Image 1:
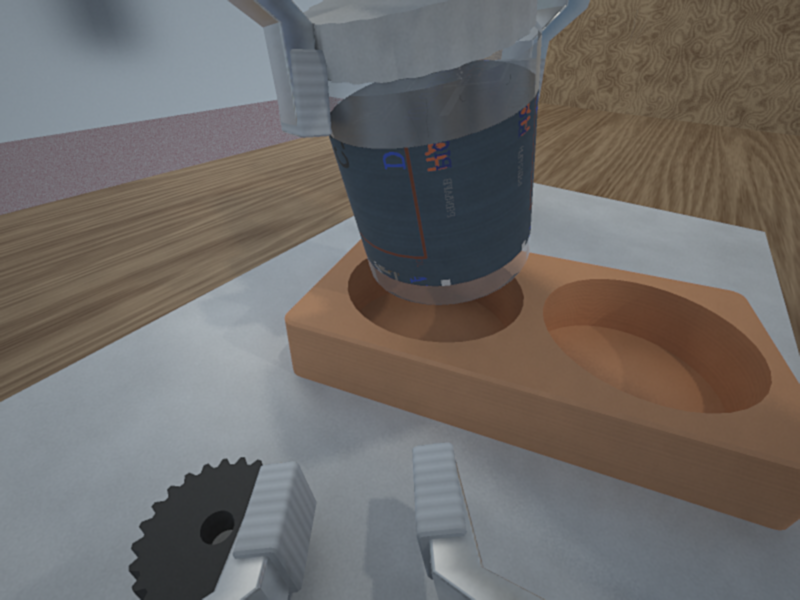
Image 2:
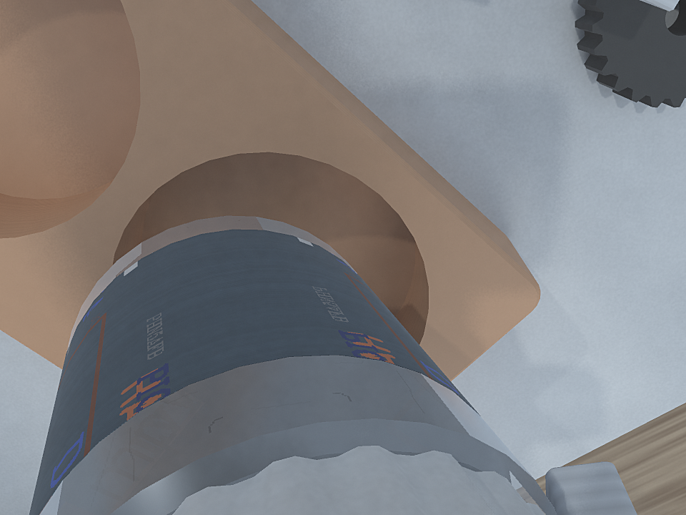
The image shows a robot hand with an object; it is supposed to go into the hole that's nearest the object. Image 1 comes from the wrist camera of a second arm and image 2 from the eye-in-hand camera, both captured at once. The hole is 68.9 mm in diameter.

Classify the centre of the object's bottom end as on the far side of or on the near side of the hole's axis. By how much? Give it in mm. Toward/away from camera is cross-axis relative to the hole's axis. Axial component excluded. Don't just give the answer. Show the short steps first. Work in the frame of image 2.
Image 2: leading end at (231, 358), hole at (270, 307)
Image 1: leading end at (447, 251), hole at (434, 284)
Let g be the gap along the axis, d the offset away from image 2's camera, and s the offset to the right in image 2
s ≈ -5.8 mm
In image 2 it looks 11.8 mm out along the axis: 0.49 g + 0.87 d + 0.04 s = 11.8
In image 1 it looks 13.7 mm out along the axis: 0.84 g + 0.52 d - 0.15 s = 13.7
Solving: g = 10.3 mm, d = 8.0 mm
Answer: 8.0 mm to the far side
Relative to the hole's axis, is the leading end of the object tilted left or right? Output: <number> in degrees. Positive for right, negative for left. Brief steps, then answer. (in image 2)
Leading end at (231, 358)
30 mm back along its center line: (254, 445)
If it were straight, that would be at (204, 460)
The difference has a component of 44.9 px right
At about 6.14 px/mm, that's 44.9 / 6.14 = 7.3 mm
Its tail end leans asin(7.3 / 30) = 14° that way, so its leading end points left
Answer: -14
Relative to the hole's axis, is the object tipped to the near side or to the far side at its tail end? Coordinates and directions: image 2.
Near side
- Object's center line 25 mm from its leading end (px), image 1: (439, 196)
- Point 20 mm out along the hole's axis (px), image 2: (261, 358)
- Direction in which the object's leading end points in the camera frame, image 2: [-0.28, -0.33, 0.90]
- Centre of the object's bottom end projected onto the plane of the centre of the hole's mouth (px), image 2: (238, 332)
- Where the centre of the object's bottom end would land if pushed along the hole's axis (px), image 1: (444, 273)
